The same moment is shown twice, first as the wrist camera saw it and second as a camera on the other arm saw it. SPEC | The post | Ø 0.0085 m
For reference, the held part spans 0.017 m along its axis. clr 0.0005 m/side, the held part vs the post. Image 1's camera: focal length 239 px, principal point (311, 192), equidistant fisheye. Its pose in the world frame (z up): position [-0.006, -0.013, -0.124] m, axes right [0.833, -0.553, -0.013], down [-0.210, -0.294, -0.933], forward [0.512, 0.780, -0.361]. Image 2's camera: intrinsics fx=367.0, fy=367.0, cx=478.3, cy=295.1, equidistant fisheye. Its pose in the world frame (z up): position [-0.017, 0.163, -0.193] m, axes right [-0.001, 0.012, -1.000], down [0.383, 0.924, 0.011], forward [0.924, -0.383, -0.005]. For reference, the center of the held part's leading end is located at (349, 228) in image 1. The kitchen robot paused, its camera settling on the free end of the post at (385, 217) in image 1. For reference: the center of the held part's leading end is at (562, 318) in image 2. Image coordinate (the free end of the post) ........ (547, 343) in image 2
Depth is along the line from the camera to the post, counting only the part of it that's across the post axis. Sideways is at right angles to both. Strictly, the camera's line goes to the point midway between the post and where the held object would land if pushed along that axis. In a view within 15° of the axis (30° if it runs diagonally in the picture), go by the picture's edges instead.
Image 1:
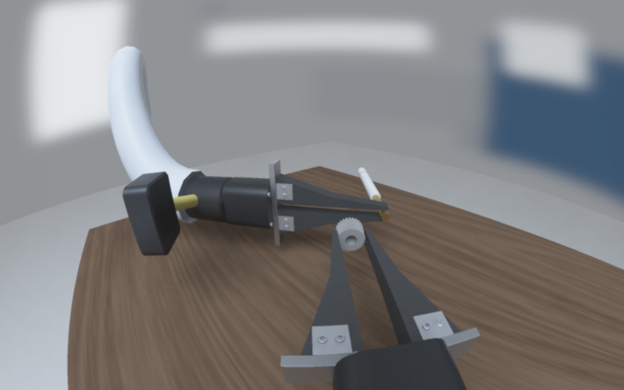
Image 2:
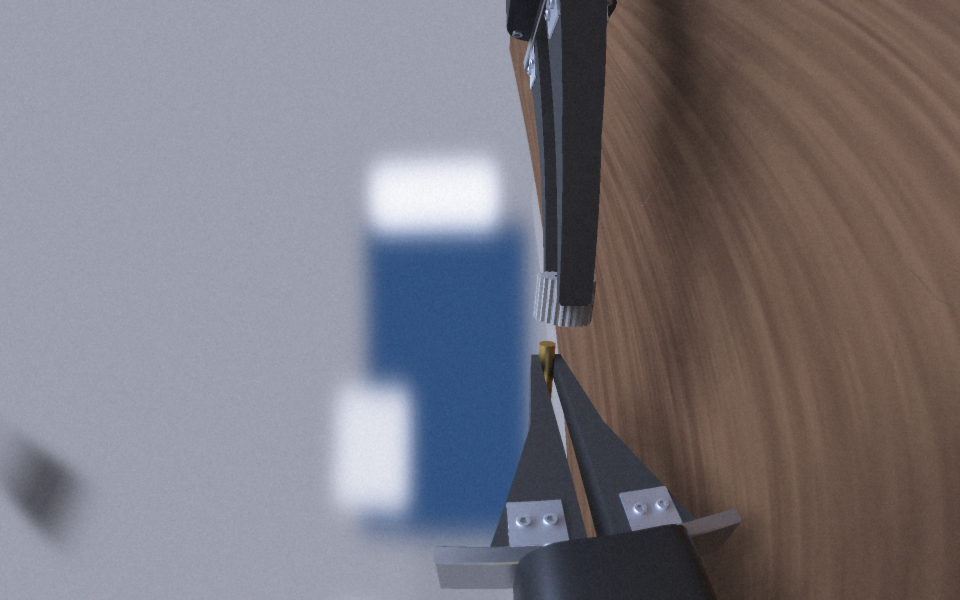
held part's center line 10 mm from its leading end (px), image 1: (350, 235)
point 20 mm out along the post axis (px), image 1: (390, 227)
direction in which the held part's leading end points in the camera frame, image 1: [0.04, -0.43, 0.90]
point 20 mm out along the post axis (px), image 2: (549, 306)
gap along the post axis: 26 mm
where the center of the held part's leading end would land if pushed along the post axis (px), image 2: (557, 376)
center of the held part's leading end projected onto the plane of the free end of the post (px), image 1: (346, 215)

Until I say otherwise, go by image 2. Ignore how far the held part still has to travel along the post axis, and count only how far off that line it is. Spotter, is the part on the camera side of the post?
Yes

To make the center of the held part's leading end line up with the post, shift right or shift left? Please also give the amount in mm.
6 mm left

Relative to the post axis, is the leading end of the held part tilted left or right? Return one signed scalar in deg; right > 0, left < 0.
-3

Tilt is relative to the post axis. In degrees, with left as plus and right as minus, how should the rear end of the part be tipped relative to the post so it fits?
+3°

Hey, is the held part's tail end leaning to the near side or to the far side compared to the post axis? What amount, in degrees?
1° to the far side

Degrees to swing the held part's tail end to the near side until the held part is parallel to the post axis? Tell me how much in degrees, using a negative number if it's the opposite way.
1

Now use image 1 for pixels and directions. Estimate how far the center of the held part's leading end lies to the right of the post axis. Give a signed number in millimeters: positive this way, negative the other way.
-35
